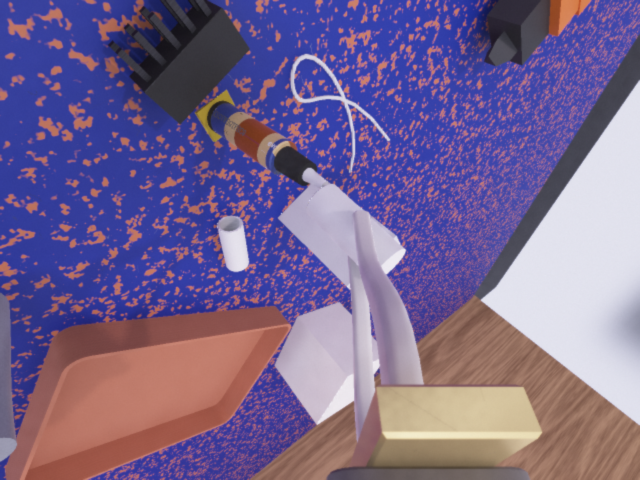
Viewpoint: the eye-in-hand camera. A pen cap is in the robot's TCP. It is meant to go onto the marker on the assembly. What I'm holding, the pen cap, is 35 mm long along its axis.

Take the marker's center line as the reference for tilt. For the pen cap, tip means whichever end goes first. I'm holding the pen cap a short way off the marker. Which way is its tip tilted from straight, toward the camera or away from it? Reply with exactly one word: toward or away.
toward

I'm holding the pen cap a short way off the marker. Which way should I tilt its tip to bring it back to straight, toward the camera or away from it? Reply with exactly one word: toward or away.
away

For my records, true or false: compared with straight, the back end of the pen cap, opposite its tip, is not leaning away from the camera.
False

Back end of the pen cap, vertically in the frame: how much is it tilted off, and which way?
8°, down

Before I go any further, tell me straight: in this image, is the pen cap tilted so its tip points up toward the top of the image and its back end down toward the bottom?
Yes

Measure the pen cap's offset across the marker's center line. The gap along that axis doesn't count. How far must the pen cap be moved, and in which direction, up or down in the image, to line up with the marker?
4.9 mm up

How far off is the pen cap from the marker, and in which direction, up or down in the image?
4.9 mm down

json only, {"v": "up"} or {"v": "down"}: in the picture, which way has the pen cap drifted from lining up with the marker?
{"v": "down"}
